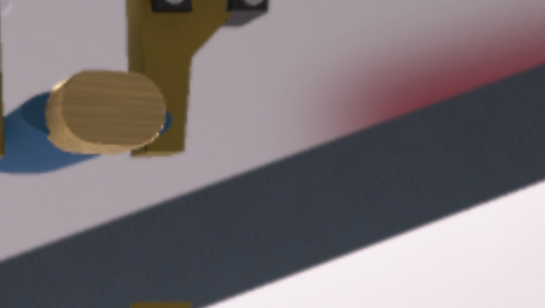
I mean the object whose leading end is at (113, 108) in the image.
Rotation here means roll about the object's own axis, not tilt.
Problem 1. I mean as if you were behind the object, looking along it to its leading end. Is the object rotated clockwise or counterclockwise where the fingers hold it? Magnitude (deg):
counterclockwise, 5°

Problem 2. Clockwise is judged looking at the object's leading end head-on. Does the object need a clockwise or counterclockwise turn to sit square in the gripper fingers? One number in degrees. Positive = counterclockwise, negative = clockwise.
+5

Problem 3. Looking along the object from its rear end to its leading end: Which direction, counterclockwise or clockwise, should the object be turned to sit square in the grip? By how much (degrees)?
clockwise, 5°
